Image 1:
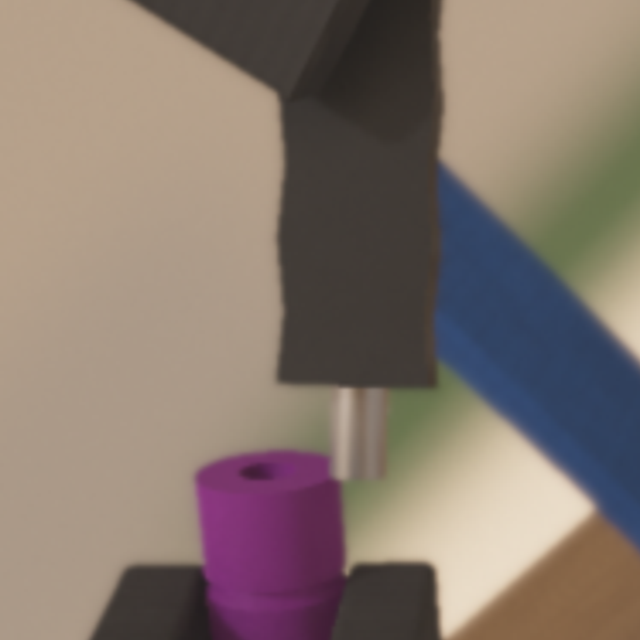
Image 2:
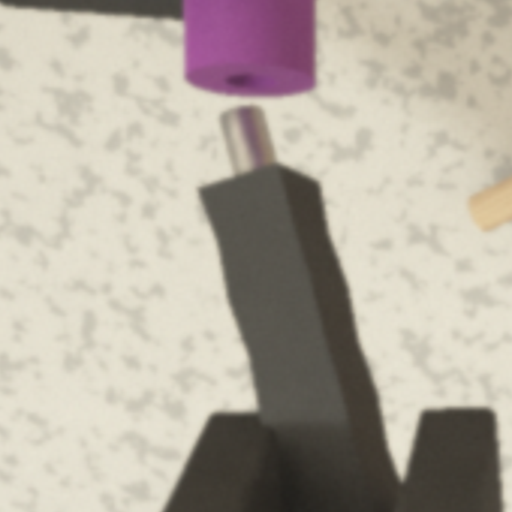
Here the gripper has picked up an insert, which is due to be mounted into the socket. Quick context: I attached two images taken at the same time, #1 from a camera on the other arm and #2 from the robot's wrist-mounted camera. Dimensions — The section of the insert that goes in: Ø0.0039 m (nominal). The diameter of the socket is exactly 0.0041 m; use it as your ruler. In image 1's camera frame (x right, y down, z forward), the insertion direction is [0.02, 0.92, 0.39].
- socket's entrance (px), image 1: (267, 471)
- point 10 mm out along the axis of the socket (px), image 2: (252, 206)
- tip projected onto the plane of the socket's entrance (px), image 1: (358, 486)
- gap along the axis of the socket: 1 mm
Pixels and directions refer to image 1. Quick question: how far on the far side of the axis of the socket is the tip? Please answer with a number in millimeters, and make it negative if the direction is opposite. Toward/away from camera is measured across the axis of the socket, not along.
-5
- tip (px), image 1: (357, 478)
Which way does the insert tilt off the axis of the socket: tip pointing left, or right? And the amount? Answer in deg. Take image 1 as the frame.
left, 5°
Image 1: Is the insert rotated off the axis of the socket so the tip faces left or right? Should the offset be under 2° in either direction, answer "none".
left
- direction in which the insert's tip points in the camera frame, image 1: [-0.03, 0.99, 0.15]
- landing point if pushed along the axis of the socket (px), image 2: (240, 105)
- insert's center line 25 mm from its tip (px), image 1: (363, 105)
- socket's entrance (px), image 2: (251, 81)
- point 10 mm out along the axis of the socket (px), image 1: (254, 332)
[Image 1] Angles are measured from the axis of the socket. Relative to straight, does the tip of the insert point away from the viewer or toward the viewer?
toward
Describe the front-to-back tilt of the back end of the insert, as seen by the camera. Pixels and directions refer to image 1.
Leaning away from the camera
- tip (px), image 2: (240, 112)
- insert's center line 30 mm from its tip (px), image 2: (334, 454)
